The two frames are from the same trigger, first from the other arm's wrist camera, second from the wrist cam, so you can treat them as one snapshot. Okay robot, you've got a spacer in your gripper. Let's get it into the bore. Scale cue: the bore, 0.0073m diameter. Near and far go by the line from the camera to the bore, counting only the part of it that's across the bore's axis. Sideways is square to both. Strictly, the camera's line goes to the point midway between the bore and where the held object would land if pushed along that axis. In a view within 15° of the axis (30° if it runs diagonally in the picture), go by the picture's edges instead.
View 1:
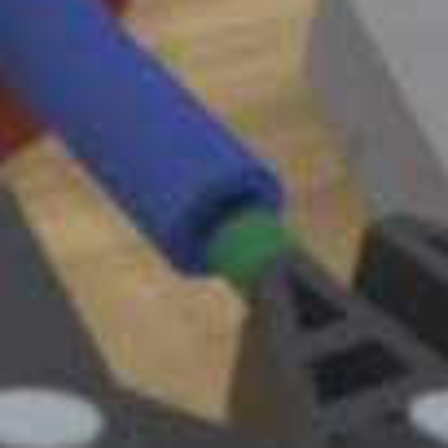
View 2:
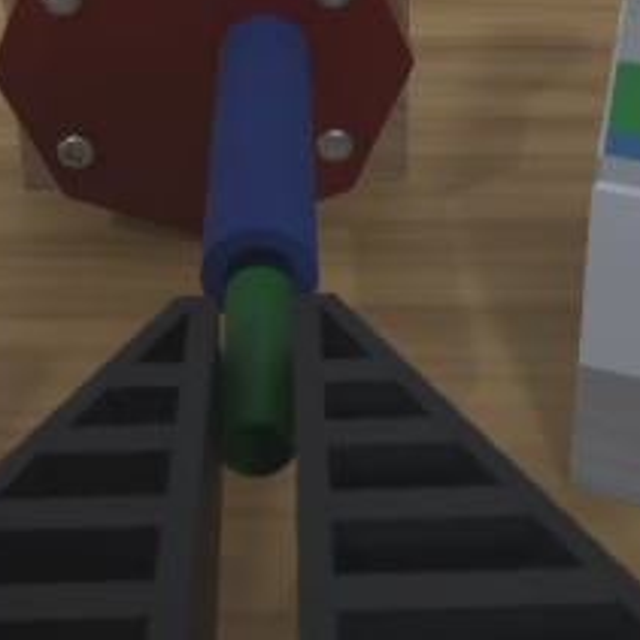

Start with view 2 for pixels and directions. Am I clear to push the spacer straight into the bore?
Yes. It's lined up and straight, so slide it straight in.
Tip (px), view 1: (242, 241)
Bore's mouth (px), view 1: (226, 224)
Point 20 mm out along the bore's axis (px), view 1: (368, 374)
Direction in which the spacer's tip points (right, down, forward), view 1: [-0.41, -0.60, 0.69]
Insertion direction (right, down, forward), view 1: [-0.41, -0.60, 0.69]
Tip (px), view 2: (259, 293)
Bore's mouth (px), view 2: (259, 276)
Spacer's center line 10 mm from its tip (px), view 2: (258, 370)
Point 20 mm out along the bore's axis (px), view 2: (256, 436)
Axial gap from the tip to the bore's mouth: 2.5 mm
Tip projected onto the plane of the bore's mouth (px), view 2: (259, 276)
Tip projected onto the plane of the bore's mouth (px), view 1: (226, 224)
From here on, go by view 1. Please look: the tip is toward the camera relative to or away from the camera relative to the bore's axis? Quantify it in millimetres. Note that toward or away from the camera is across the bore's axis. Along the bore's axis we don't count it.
0.0 mm
